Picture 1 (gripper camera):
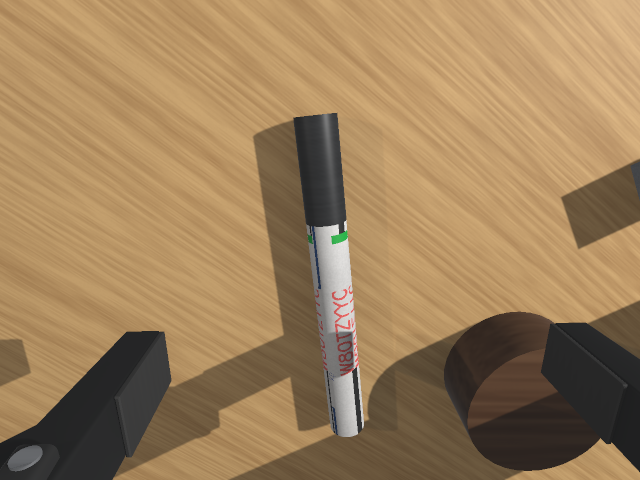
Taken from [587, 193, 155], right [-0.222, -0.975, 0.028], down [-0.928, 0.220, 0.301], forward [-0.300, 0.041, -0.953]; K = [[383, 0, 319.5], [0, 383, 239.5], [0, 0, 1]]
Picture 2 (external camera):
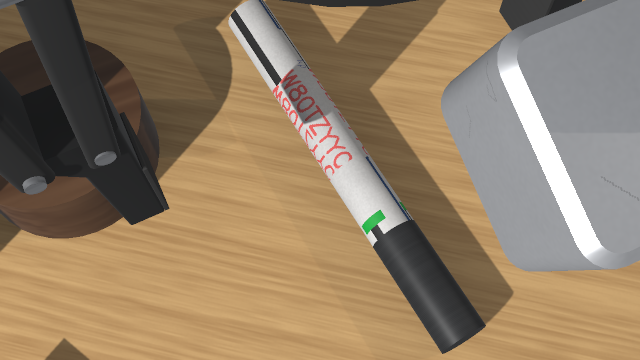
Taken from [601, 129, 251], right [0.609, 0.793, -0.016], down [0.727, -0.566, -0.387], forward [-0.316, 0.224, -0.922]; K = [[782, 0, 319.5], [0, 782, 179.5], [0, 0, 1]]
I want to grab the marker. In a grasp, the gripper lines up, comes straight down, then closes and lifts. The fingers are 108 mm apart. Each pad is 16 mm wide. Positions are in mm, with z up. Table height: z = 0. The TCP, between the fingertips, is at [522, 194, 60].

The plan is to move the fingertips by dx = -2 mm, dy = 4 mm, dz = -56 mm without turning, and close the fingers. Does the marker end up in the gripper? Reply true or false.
true
